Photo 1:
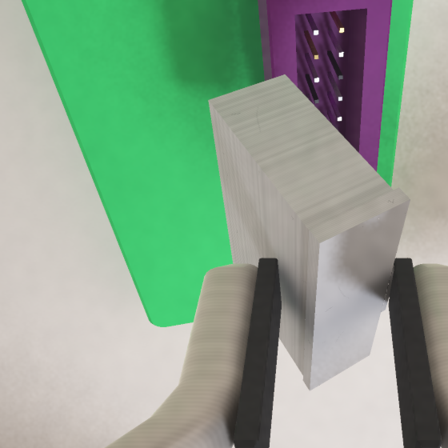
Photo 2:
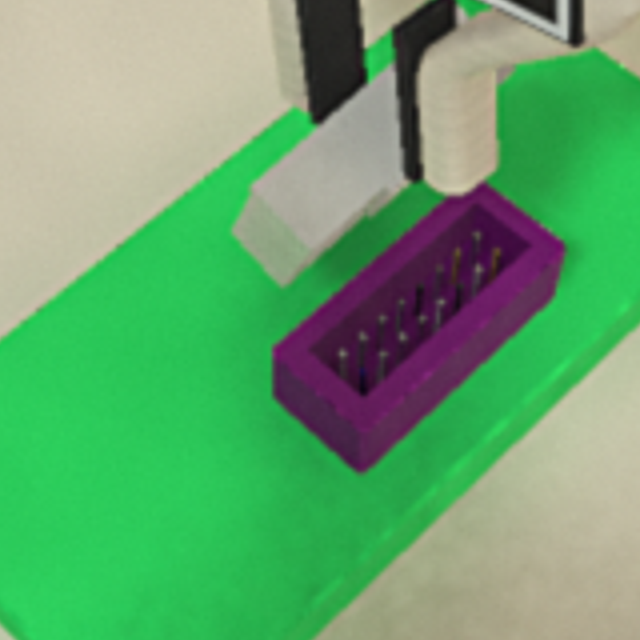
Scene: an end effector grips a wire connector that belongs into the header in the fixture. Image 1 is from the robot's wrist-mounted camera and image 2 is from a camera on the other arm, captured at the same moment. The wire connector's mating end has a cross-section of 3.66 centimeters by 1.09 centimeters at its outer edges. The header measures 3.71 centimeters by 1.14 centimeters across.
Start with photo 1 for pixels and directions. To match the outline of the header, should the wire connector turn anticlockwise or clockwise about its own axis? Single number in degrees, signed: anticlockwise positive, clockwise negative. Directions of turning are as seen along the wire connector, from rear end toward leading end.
0

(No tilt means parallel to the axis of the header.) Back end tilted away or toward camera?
away

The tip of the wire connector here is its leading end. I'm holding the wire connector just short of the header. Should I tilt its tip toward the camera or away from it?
Away from the camera.

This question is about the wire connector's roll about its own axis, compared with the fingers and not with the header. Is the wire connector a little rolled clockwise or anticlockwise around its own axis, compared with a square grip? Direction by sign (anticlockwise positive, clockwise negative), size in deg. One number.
-4

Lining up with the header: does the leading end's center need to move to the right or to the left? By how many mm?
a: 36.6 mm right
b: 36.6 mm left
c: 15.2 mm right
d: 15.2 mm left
c

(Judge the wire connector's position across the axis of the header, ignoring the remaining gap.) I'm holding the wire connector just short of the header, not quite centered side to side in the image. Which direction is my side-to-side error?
Leftward.
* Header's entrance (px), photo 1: (330, 115)
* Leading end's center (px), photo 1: (254, 183)
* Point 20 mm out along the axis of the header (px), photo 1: (359, 187)
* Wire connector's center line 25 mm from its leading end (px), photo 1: (344, 304)
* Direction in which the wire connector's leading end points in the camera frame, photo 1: [-0.54, -0.68, 0.49]
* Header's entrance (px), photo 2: (422, 296)
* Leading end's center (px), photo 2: (348, 179)
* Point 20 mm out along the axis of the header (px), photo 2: (430, 221)
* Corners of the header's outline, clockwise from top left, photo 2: (307, 349), (476, 201), (532, 245), (363, 398)
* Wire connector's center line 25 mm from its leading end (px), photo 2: (384, 128)
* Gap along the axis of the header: 15.2 mm
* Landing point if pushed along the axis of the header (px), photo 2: (345, 237)
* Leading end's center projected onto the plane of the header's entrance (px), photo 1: (243, 127)

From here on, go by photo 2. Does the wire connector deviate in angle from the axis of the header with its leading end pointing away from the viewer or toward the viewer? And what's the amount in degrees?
Away, 19 deg

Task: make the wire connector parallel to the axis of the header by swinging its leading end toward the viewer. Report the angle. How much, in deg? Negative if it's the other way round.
19

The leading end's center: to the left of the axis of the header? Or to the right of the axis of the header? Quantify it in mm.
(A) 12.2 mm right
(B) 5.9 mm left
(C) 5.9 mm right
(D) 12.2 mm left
D
